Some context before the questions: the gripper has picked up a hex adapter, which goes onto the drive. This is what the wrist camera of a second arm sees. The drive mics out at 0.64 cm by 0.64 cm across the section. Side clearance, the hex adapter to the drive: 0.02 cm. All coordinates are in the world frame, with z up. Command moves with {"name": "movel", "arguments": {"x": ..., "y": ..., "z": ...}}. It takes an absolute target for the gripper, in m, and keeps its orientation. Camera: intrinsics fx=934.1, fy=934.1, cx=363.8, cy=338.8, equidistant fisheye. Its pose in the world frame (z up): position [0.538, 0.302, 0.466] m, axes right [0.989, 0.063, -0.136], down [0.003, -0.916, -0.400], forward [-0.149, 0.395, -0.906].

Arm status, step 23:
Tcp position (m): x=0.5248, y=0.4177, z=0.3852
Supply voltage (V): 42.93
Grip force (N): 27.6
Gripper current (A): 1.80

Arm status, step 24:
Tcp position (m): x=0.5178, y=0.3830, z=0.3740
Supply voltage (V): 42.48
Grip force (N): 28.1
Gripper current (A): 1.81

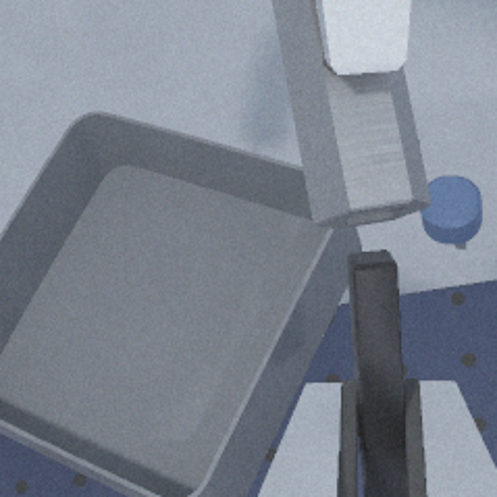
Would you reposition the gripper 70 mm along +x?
{"name": "movel", "arguments": {"x": 0.5878, "y": 0.3830, "z": 0.3740}}
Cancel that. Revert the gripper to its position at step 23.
{"name": "movel", "arguments": {"x": 0.5248, "y": 0.4177, "z": 0.3852}}
